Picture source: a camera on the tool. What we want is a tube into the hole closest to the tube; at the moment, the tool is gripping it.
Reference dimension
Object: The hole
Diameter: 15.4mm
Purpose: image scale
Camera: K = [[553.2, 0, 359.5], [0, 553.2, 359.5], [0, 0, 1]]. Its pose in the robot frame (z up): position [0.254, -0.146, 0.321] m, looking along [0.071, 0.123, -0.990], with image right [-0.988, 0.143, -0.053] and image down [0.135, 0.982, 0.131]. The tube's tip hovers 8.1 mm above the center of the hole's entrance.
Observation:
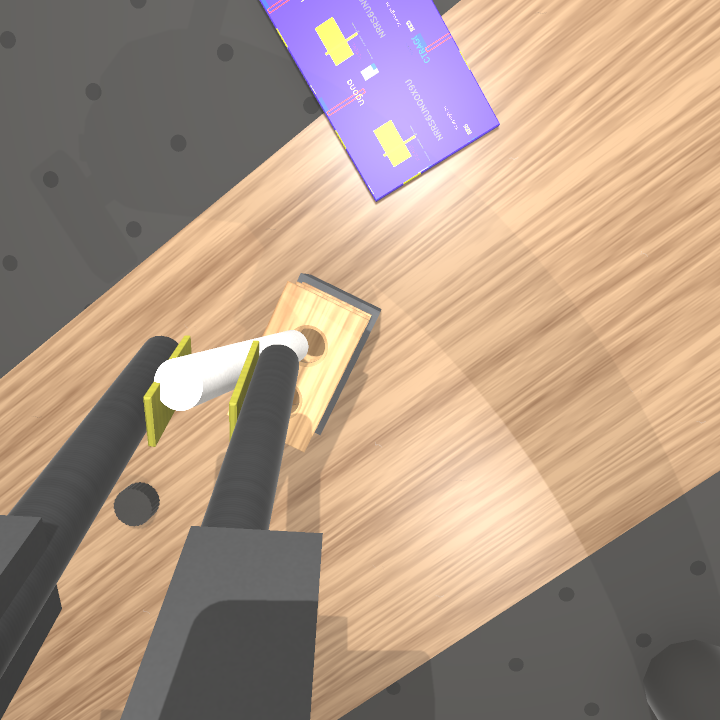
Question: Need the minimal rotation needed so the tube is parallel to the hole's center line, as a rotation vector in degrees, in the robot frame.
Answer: [-1, -9, 0]
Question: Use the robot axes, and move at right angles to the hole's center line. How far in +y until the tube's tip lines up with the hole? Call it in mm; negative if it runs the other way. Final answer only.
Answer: +1.6
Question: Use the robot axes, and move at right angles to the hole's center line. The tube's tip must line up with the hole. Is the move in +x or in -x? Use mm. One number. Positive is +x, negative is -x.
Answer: -4.4
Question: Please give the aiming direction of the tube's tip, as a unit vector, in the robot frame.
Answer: [-0.15, 0.02, -0.99]
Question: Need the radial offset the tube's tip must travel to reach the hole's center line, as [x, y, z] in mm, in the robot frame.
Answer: [-4.4, 1.6, 0.0]
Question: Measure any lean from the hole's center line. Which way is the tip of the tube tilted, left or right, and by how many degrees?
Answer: Right, 9 degrees
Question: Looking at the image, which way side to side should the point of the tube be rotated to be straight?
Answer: Left
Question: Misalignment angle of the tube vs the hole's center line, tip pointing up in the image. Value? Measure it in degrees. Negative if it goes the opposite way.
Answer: 0
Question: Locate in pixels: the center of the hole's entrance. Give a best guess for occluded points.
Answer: (307, 346)
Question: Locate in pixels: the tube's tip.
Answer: (293, 346)
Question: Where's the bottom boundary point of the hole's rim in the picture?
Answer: (307, 363)
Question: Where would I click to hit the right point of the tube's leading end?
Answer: (307, 346)
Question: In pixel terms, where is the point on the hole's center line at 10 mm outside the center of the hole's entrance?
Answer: (303, 348)
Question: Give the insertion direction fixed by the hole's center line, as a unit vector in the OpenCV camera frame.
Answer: [0.05, -0.13, 0.99]
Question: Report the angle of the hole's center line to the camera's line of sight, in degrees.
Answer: 10
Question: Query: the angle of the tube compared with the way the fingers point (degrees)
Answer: 22
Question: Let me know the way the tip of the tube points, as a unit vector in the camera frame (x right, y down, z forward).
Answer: [0.20, -0.13, 0.97]
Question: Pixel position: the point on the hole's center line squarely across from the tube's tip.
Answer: (304, 348)
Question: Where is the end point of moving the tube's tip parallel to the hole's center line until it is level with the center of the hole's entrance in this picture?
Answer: (296, 344)
